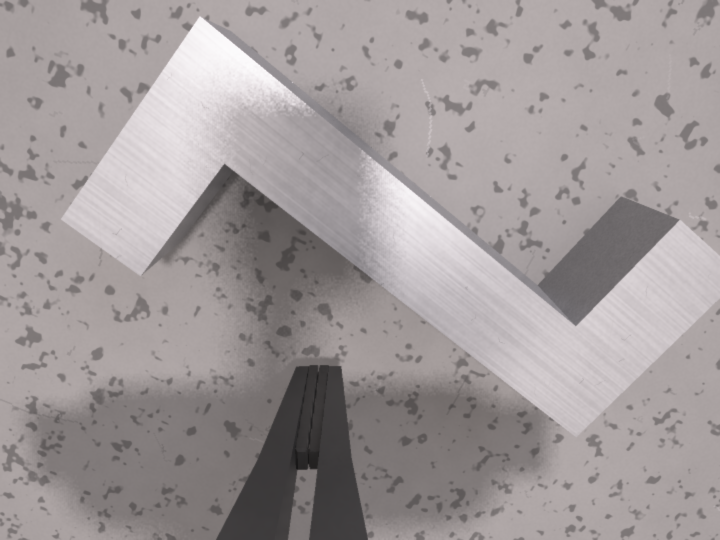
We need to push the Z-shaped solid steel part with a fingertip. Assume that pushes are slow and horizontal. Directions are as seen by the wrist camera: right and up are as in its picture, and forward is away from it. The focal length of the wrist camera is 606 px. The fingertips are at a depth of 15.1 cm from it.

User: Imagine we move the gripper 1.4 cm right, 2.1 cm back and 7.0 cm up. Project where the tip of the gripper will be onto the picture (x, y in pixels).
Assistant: (380, 64)

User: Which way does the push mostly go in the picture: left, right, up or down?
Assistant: up

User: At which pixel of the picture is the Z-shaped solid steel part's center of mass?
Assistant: (402, 232)

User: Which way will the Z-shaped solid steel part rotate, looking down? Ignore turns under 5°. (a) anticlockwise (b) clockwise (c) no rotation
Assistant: b

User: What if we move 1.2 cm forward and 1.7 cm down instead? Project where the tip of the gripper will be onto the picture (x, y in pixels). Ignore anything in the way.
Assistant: (322, 428)
